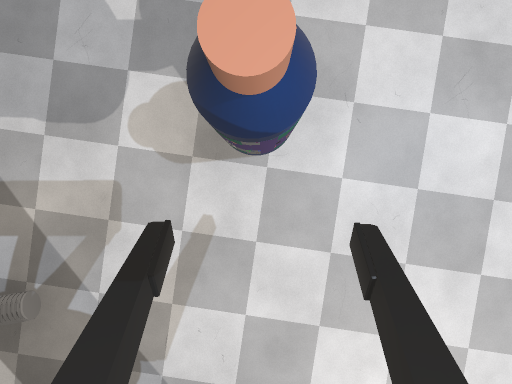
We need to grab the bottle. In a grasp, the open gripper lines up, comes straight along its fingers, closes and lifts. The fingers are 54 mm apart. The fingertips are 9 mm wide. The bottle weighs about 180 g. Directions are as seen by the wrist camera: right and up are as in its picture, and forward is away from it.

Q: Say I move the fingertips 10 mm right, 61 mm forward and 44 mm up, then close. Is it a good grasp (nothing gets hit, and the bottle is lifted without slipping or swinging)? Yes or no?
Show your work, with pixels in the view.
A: Open fingertips: (223, 123) and (336, 124)
Their height above the table: 76 mm
Way in: a finger hits the bottle at (218, 131).
Answer: No
